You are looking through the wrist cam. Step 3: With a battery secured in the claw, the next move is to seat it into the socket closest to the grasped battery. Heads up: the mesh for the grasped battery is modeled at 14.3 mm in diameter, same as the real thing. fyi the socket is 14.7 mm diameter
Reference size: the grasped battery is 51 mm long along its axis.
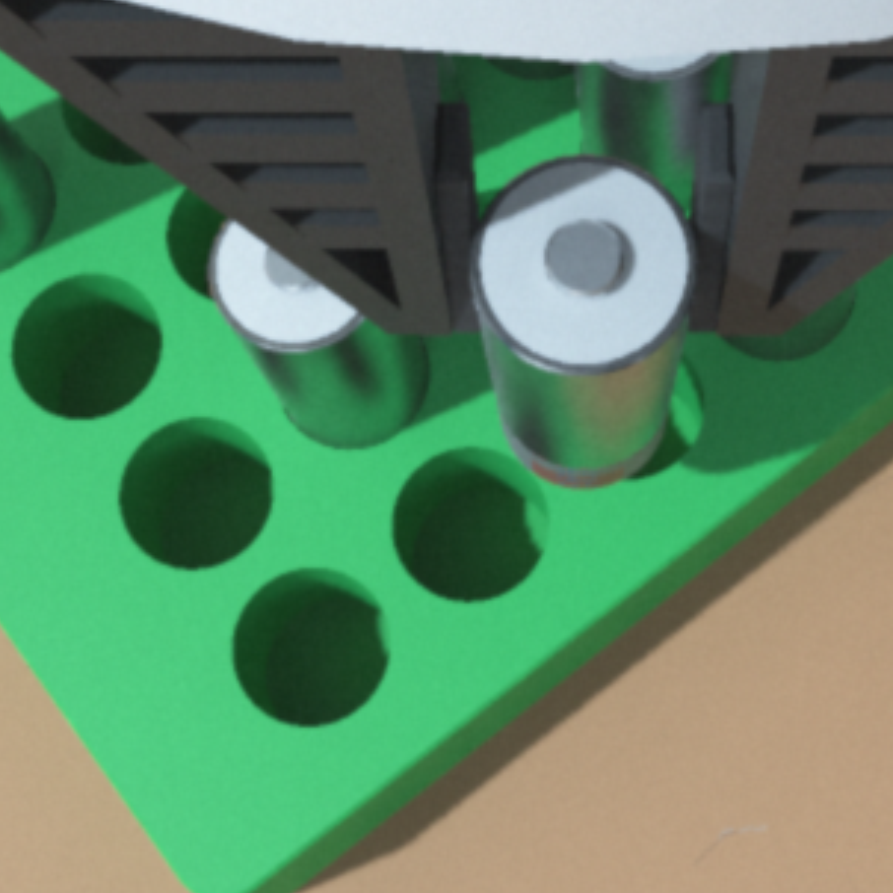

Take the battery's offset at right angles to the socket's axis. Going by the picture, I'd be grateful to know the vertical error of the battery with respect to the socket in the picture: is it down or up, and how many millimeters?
Down, 4.8 mm
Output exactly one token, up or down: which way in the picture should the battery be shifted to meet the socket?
up
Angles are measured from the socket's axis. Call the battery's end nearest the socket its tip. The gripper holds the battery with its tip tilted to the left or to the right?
The tip is tilted to the left.
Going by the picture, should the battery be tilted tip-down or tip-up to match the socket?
tip-down
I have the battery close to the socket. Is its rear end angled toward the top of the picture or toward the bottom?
Bottom
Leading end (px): (583, 407)
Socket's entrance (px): (625, 404)
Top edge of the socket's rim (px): (624, 329)
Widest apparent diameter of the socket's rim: 157 px
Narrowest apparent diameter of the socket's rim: 151 px
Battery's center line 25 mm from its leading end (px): (583, 346)
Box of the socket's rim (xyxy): [547, 329, 704, 480]
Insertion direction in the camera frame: [0.06, 0.27, 0.96]
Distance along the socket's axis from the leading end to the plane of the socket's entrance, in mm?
Hard to tell when looking along the axis: probably 6 to 27 mm. A look from the side would settle it.
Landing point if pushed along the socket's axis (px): (590, 454)
